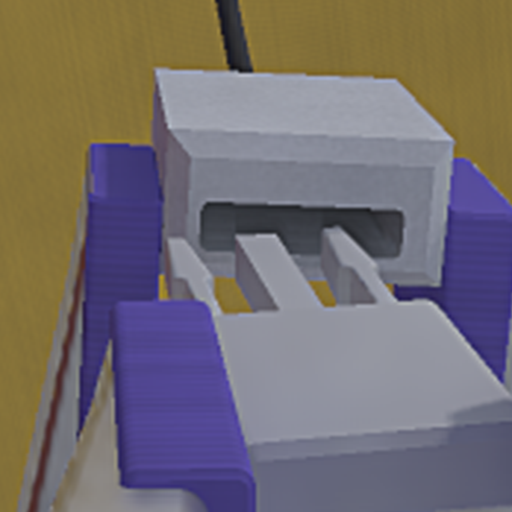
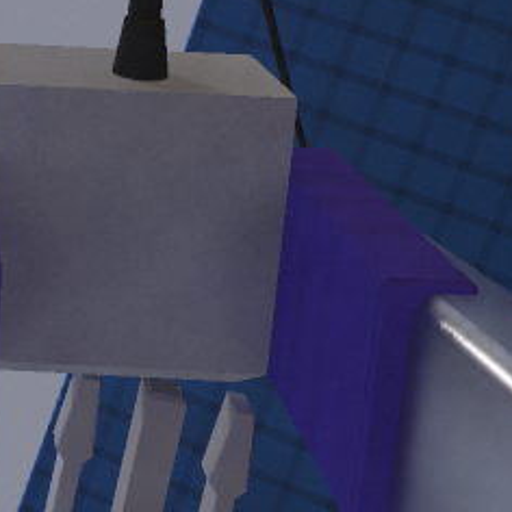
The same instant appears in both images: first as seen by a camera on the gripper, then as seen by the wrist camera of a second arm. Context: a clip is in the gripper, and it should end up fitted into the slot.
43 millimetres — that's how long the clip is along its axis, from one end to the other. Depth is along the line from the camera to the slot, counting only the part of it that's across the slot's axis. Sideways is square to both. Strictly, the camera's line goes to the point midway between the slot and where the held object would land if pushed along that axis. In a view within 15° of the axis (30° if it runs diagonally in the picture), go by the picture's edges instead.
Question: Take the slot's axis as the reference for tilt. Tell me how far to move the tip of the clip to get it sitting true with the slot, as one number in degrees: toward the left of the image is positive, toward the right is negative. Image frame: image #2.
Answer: 7°
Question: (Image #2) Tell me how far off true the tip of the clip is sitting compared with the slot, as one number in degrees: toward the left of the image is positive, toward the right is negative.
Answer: -7°
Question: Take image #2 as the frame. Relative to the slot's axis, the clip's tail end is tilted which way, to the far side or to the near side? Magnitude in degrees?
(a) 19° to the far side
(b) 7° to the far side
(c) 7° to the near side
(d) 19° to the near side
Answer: c
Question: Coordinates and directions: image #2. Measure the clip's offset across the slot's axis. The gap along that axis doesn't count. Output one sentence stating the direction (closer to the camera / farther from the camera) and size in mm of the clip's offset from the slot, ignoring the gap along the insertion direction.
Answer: The clip is 1 mm closer to the camera.
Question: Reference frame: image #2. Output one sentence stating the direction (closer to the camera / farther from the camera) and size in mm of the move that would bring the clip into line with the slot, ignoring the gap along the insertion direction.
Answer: Move it 1 mm farther from the camera.
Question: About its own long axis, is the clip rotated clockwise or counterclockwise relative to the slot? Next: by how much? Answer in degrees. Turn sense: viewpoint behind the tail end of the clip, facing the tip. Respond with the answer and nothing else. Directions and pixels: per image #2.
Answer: 3° counterclockwise
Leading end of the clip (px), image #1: [253, 254]
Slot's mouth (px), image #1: [301, 230]
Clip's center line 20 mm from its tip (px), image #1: [307, 344]
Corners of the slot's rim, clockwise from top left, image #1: [201, 201], [405, 209], [400, 259], [198, 250]
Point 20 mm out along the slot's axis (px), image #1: [332, 297]
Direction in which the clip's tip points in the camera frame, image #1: [-0.14, -0.29, 0.95]
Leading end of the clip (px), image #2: [164, 386]
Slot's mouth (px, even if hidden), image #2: [115, 355]
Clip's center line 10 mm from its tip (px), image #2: [145, 470]
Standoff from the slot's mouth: 2 mm
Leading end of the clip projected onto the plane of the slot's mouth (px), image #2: [166, 368]
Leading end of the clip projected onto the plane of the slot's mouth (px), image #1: [251, 247]
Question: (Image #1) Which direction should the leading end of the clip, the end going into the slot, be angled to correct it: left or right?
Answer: right
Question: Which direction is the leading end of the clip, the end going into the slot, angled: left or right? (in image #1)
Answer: left
